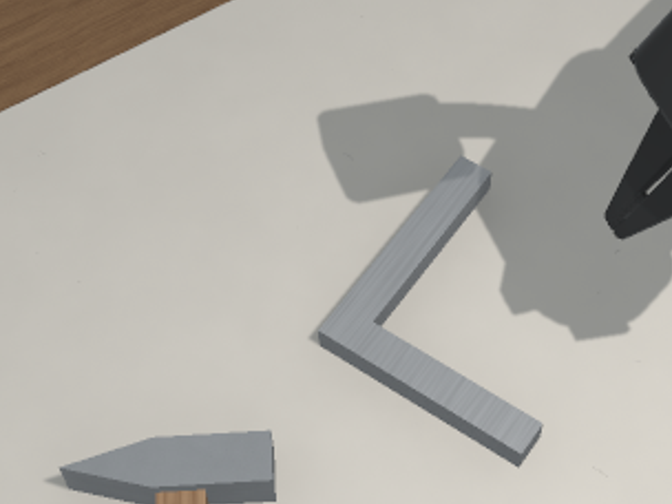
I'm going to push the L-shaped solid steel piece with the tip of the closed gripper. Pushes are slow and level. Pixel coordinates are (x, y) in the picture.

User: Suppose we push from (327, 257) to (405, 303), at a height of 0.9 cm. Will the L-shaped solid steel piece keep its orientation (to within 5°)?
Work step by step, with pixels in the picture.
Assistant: In the picture, it goes mostly right.
The center of mass is at (423, 313).
The push's line passes through the center of mass.
Pushing right, through the center of mass, slides it with almost no turn.
Answer: Yes
